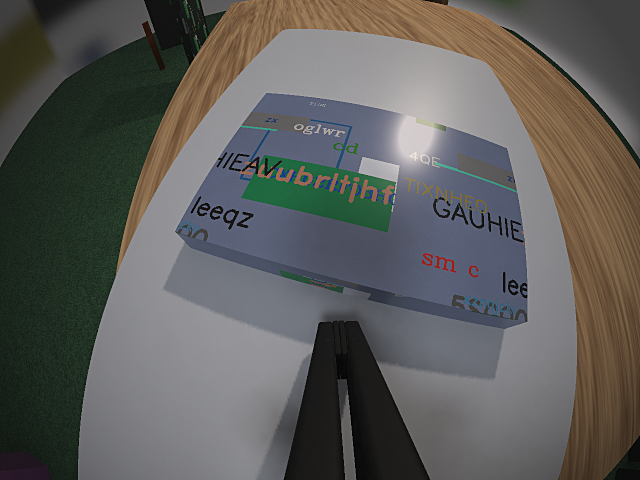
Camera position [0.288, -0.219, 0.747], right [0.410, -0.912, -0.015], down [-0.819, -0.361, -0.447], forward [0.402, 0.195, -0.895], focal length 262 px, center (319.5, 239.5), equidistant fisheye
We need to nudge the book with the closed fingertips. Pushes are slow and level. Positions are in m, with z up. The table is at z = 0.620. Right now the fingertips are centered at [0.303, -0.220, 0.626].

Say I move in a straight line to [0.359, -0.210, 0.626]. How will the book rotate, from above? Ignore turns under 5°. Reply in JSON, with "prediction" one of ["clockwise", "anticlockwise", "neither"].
{"prediction": "neither"}

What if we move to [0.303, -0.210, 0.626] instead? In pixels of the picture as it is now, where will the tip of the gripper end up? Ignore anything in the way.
[318, 325]
